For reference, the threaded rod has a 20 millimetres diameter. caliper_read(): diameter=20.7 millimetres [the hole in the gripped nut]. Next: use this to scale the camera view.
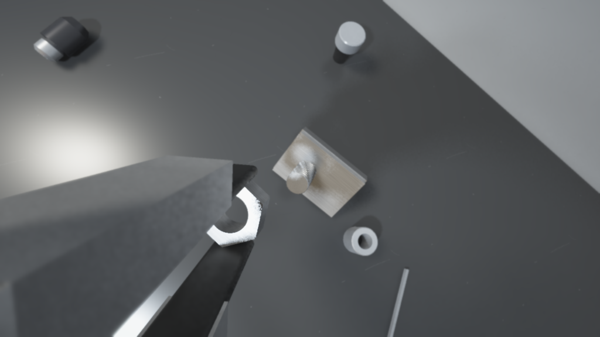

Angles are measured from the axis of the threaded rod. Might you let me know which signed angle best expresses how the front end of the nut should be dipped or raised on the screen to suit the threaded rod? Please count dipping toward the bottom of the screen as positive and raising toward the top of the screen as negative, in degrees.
-13°
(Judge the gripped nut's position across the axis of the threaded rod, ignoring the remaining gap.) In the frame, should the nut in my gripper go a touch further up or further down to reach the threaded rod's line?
down
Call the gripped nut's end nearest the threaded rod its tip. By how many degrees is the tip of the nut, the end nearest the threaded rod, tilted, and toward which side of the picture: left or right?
8° to the left
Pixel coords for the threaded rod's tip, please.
(297, 183)
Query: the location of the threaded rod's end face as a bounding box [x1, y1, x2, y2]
[286, 173, 307, 193]
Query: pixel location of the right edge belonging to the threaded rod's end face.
(307, 185)
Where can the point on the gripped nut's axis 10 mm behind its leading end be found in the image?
(233, 209)
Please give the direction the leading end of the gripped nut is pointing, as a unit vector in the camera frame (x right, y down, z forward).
[0.12, -0.12, 0.99]
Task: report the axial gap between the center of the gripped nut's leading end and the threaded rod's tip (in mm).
76
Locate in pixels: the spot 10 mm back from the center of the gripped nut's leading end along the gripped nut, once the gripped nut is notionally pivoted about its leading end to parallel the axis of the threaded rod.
(231, 213)
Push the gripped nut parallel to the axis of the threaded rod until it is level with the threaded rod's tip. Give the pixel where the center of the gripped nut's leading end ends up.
(281, 162)
